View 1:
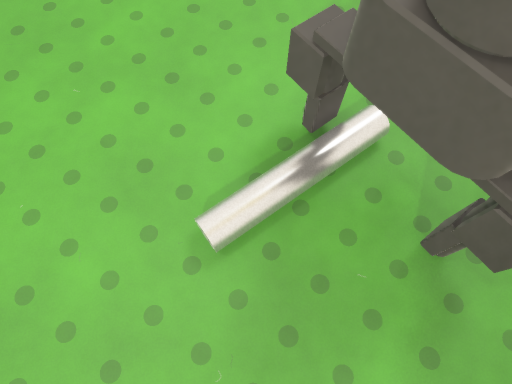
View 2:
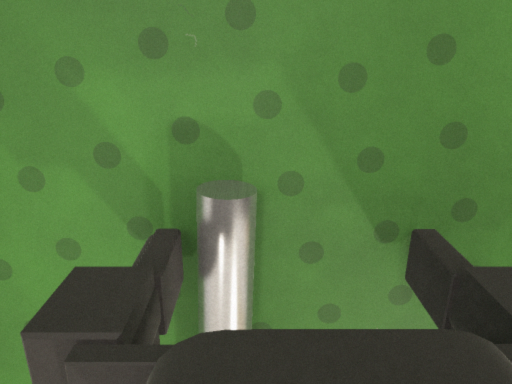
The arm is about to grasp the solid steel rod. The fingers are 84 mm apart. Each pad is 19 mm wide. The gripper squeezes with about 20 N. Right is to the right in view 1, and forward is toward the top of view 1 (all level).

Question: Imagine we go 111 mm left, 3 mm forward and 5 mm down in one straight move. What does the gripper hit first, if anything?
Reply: The solid steel rod
